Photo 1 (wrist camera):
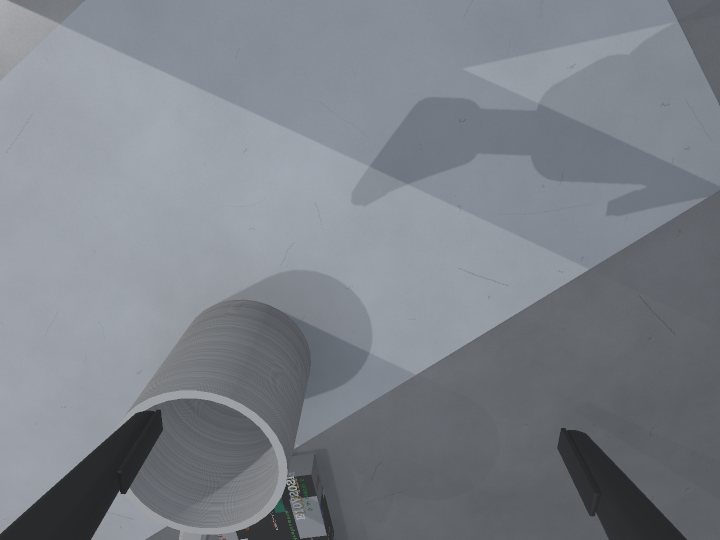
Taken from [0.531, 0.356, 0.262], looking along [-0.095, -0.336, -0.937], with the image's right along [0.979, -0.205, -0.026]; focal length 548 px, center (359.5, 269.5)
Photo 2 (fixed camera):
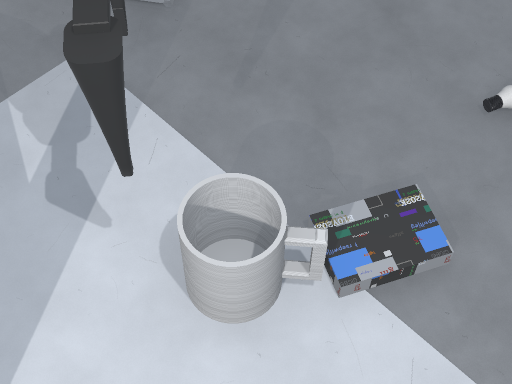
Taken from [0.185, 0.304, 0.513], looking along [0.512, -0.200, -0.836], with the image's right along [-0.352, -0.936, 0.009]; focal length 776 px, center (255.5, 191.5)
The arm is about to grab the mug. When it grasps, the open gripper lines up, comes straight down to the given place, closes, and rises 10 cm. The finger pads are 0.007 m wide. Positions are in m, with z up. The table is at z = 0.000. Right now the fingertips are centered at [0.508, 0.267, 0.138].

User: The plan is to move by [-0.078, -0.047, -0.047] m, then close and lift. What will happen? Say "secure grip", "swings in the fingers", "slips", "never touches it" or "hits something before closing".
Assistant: never touches it

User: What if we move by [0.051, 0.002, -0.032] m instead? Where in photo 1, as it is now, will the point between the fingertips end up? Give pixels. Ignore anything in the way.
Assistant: [517, 336]

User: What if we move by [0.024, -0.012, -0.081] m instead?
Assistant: [428, 322]

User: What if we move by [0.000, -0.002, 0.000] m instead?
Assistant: [361, 434]

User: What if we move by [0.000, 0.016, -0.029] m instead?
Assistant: [352, 330]
